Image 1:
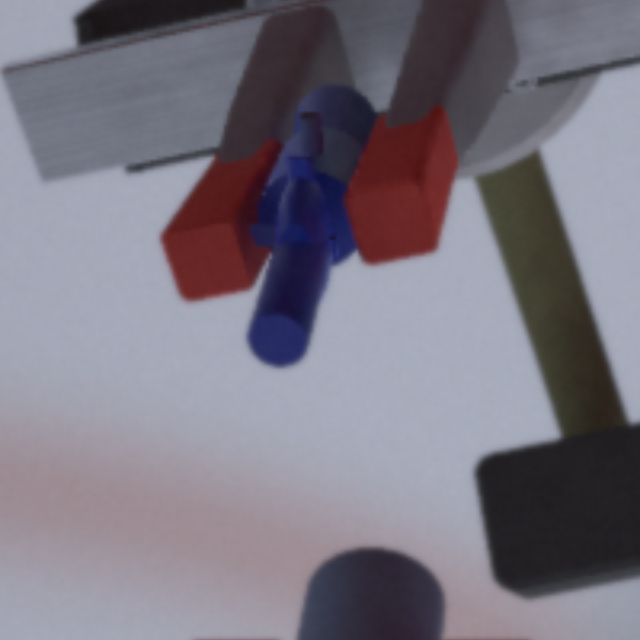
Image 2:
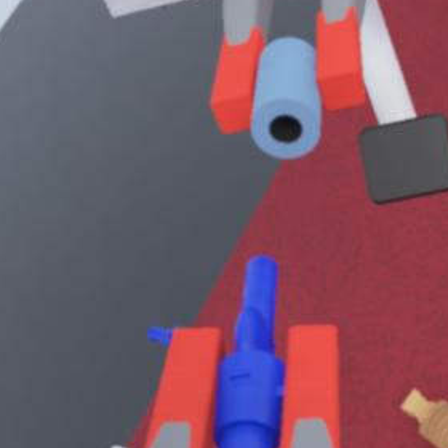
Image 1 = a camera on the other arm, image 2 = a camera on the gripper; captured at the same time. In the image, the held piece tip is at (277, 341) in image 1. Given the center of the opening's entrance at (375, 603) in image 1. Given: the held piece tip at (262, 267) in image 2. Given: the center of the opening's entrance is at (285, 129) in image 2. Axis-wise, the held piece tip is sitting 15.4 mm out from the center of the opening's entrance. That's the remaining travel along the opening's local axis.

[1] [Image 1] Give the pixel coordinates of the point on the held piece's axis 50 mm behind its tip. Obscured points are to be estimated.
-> (336, 128)
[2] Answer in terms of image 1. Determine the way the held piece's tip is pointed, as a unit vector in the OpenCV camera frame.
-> [0.00, 0.59, -0.81]
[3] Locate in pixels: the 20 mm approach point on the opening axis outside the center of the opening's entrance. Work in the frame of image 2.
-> (281, 196)
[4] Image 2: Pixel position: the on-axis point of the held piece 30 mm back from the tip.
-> (251, 397)
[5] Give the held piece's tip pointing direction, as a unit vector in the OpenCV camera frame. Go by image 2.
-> [-0.02, -0.69, 0.73]
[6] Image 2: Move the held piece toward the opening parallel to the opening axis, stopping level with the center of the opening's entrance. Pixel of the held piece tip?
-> (267, 214)
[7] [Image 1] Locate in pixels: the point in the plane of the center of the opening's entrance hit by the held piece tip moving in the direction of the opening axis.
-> (252, 434)
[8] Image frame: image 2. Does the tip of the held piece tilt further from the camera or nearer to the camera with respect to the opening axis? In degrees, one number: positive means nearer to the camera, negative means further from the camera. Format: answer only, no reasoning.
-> 0
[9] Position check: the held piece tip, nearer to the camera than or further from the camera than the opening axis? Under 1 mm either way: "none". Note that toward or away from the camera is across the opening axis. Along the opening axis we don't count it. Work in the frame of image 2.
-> further
